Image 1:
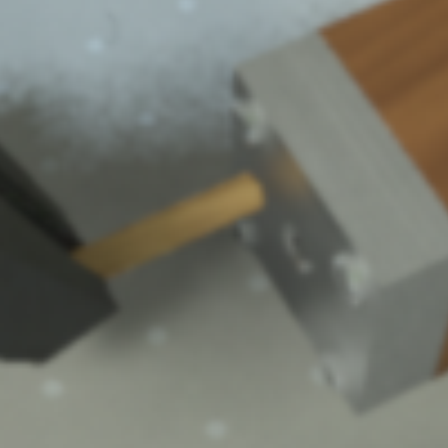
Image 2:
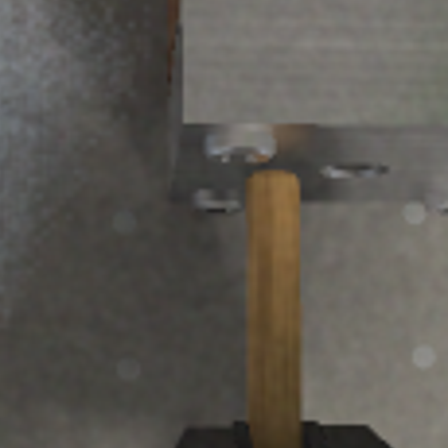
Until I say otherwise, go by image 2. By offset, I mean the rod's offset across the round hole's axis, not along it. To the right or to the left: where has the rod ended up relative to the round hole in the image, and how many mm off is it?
To the left, 8 mm

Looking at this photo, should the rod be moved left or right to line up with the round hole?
It should be moved right.

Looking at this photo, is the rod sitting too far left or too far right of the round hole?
It's sitting too far left.

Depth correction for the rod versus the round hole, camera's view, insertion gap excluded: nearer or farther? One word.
farther
